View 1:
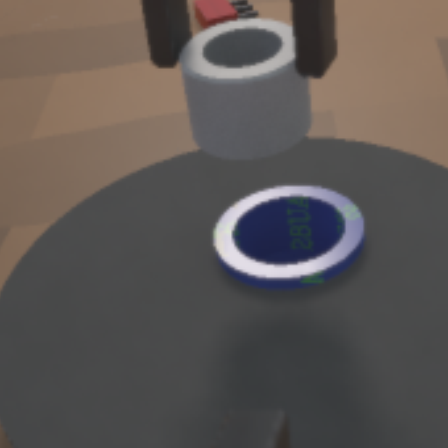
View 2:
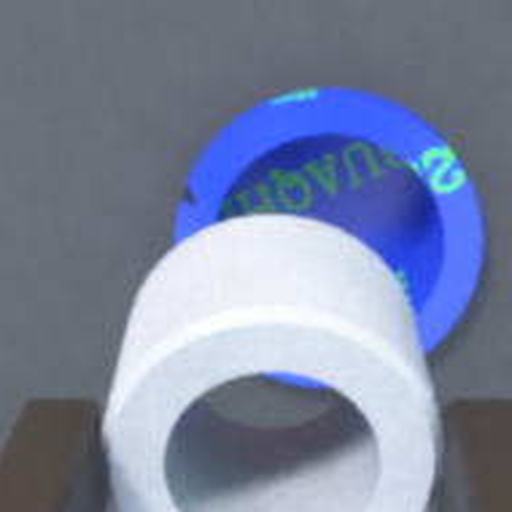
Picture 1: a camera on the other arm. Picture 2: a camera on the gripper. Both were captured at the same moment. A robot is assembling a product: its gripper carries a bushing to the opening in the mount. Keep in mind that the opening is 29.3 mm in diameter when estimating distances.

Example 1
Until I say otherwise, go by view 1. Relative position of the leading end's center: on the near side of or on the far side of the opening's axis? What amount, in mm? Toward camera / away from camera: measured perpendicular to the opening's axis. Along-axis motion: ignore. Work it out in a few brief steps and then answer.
View 1: leading end at [251, 123], opening at [288, 228]
View 2: leading end at [272, 349], opening at [328, 248]
Let g be the gap along the axis, d the offset away from view 1's camera, and s the offset to the right in view 1
s ≈ -5.9 mm
In view 1 it looks 26.1 mm out along the axis: 0.8 g + 0.61 d + 0.01 s = 26.1
In view 2 it looks 9.7 mm out along the axis: 0.33 g - 0.89 d - 0.31 s = 9.7
Solving: g = 30.7 mm, d = 2.6 mm
Answer: 2.6 mm to the far side

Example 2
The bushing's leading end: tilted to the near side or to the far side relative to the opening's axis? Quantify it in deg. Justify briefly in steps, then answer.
If it were straight, the bushing would be seen about 59° from end-on
It's seen about 56° from end-on
Its tail end leans 59 - 56 = 3° to the near side, so its leading end points to the far side
Answer: 3° to the far side
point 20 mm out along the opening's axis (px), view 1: [281, 164]
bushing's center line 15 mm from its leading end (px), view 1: [245, 70]
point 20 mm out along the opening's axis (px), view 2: [333, 309]
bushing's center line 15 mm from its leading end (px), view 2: [272, 428]
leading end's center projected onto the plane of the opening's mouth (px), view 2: [276, 248]
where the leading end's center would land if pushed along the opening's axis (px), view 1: [265, 225]
